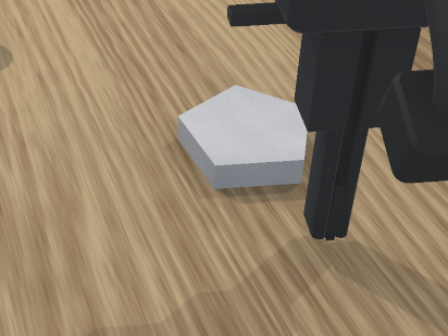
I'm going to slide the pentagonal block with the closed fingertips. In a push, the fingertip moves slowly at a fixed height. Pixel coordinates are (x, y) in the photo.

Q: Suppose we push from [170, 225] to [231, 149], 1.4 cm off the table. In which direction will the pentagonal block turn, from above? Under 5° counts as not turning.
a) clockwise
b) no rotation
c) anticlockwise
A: b
